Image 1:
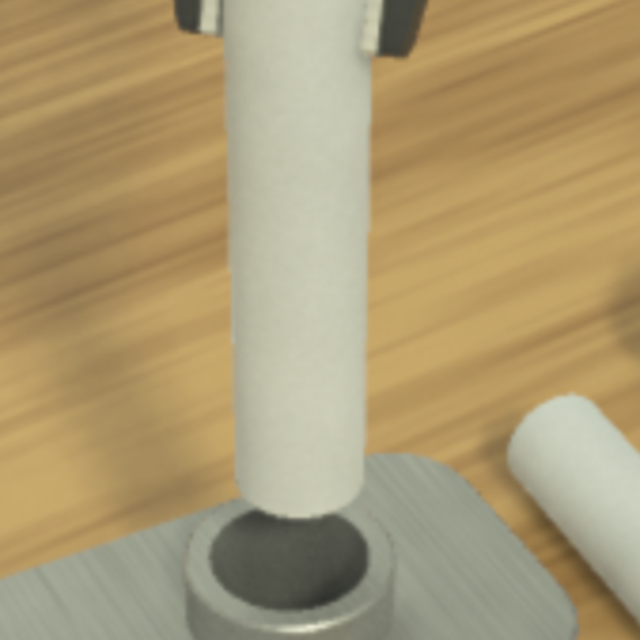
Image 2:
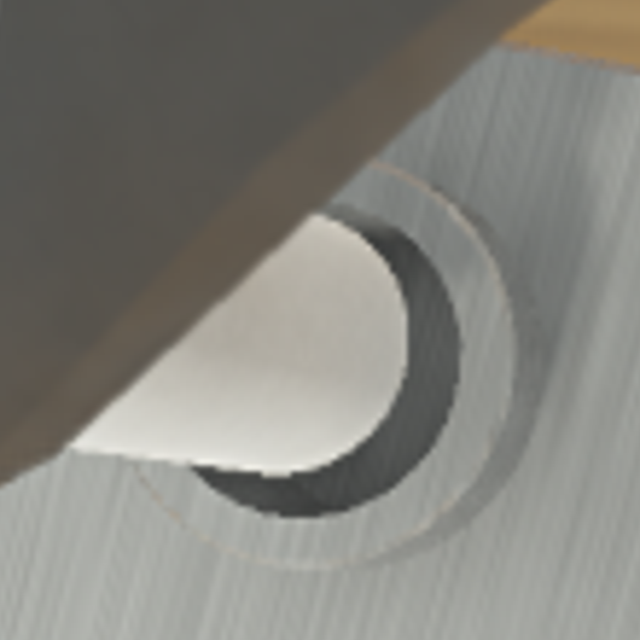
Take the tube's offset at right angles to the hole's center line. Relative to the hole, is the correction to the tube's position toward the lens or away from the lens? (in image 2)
Away from the lens
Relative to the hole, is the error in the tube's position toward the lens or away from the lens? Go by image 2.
Toward the lens
